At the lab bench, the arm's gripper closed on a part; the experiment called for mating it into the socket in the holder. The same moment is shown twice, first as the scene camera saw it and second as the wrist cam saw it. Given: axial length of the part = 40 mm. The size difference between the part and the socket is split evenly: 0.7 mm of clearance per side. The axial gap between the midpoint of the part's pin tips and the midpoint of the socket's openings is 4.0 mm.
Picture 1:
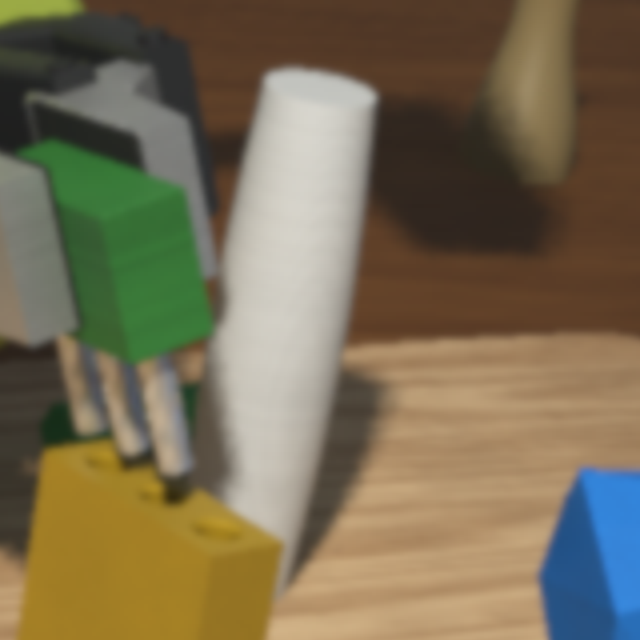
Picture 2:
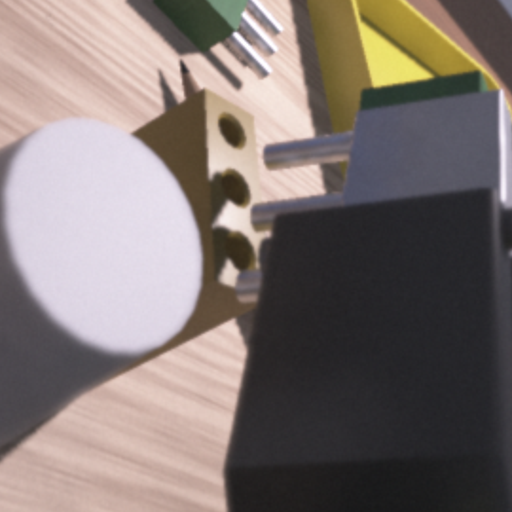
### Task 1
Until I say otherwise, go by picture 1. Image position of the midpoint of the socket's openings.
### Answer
[162, 495]
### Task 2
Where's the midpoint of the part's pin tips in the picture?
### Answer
[134, 446]
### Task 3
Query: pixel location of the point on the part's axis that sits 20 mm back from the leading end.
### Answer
[105, 313]
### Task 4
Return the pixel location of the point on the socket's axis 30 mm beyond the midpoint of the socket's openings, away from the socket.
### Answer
[196, 292]
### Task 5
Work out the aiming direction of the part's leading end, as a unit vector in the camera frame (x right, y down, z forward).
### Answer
[0.18, 0.87, 0.45]
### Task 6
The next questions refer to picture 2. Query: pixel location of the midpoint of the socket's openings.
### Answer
[236, 188]
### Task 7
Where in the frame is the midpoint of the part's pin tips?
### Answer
[256, 217]
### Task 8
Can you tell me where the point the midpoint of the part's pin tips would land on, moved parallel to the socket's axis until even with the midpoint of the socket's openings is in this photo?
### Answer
[237, 227]
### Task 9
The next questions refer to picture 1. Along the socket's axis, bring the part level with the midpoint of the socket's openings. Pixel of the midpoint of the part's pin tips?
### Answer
[130, 473]
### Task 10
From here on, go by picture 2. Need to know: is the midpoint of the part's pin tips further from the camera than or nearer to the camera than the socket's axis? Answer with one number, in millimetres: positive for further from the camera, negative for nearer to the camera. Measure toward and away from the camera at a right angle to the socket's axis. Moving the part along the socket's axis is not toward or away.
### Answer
-5.0
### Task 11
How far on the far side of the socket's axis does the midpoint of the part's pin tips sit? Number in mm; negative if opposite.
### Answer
-5.0
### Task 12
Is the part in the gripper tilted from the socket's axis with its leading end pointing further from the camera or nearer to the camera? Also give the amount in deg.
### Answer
5° nearer
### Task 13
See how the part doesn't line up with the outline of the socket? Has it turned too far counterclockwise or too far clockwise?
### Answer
clockwise
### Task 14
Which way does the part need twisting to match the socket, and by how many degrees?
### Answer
Counterclockwise, 9°
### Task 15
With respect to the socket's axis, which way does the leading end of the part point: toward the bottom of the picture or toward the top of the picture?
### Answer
Up
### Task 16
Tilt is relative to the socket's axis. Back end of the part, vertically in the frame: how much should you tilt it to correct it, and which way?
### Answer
19°, up
